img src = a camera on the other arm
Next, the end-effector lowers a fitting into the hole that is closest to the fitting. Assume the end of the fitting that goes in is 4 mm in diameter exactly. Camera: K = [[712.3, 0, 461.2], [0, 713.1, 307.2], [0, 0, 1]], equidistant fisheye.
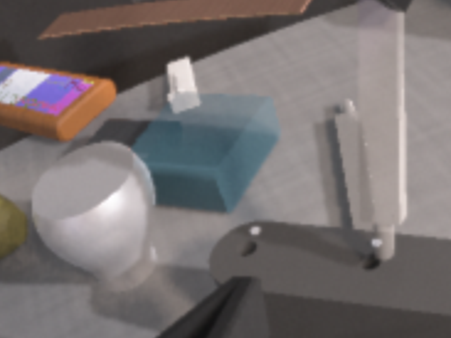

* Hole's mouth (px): (369, 261)
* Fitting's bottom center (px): (383, 254)
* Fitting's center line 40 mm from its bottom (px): (381, 55)
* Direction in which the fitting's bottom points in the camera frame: [-0.04, 0.81, 0.58]
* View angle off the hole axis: 44°
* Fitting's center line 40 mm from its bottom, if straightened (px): (354, 82)
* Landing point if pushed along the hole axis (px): (385, 265)
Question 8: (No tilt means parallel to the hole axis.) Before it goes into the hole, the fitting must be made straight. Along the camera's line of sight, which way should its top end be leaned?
Toward the camera
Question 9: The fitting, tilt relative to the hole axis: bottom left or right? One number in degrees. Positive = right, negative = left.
-8
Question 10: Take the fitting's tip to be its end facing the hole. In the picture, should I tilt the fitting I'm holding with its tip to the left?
No
